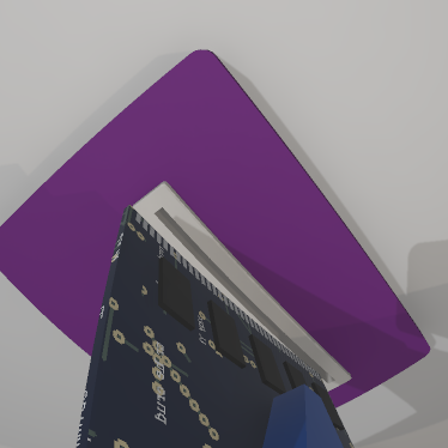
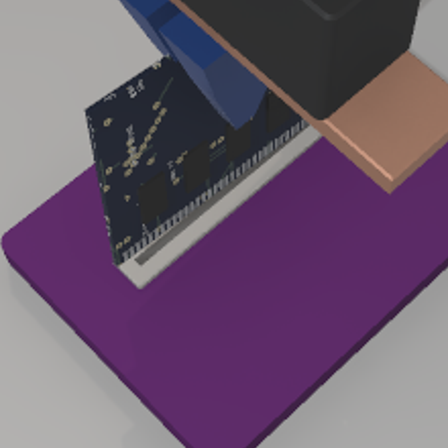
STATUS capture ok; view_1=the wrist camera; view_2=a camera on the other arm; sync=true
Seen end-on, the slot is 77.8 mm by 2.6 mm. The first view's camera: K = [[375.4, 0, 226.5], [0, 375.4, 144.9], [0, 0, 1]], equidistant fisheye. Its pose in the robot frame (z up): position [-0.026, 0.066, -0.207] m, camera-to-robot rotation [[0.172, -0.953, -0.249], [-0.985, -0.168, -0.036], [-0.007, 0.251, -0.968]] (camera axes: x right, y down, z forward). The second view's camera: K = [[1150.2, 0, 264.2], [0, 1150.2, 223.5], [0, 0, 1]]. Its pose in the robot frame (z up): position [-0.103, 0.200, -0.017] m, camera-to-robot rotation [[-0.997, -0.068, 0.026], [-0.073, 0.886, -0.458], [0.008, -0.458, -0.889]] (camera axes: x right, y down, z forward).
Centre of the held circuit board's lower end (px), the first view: (241, 313)
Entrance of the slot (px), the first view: (260, 315)
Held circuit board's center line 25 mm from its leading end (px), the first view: (264, 392)
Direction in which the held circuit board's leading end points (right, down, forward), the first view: [-0.15, -0.26, 0.96]
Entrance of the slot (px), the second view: (247, 171)
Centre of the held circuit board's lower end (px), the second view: (229, 180)
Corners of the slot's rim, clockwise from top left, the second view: (136, 257), (343, 86), (350, 91), (142, 264)
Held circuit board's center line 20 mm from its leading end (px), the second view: (227, 130)
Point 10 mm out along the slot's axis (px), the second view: (247, 152)
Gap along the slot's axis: 5.0 mm
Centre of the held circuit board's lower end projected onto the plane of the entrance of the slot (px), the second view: (229, 189)
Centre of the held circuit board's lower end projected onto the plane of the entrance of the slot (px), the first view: (240, 300)

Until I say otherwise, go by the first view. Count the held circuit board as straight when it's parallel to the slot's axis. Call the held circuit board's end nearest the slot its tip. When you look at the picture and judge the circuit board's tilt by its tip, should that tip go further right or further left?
The tip should go further right.

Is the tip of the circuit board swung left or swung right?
It's swung left.

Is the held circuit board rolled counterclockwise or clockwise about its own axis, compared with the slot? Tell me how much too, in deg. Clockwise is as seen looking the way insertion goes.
0.0°

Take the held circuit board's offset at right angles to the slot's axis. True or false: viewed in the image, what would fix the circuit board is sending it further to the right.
True

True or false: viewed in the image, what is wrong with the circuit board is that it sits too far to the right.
False

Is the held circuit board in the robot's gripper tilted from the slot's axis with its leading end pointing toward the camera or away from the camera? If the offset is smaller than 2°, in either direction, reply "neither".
neither

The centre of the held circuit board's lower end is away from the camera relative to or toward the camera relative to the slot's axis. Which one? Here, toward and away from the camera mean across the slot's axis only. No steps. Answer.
Toward

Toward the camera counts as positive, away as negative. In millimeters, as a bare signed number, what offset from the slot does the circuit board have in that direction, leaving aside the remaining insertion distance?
5.6

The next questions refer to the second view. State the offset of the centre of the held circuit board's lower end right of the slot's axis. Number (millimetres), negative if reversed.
-4.8

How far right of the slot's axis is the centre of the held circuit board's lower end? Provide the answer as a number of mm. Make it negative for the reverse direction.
-4.8
